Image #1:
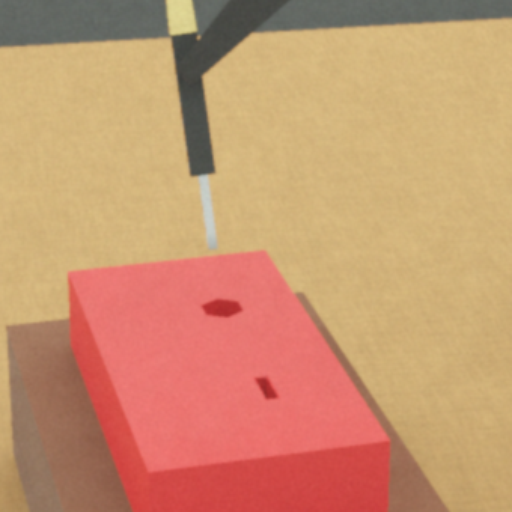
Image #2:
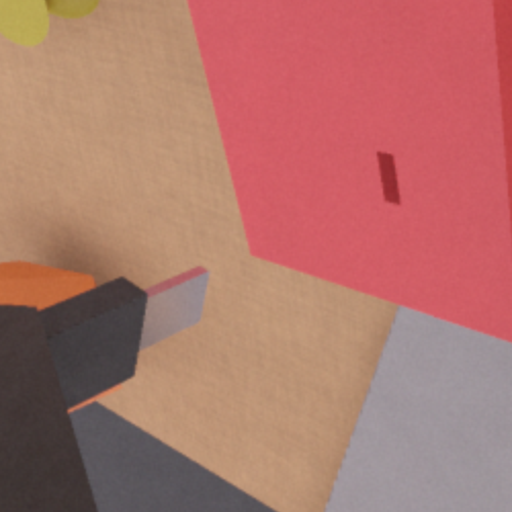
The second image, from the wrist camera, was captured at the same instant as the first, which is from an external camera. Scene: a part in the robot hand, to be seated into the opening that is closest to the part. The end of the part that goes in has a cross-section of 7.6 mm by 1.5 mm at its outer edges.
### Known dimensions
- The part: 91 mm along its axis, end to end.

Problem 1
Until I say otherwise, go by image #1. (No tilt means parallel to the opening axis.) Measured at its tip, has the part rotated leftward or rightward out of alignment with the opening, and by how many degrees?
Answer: Rightward, 8°

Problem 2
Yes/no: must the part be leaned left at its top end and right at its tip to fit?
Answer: no

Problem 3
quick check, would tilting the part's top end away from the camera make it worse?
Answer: yes

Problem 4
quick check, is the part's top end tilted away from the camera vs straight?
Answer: yes

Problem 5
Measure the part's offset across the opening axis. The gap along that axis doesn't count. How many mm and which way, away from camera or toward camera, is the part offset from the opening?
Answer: 3 mm toward the camera.

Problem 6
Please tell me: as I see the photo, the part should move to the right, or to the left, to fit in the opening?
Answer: To the right

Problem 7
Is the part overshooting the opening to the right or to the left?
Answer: left

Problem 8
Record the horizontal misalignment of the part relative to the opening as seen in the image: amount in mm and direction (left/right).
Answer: 9 mm left
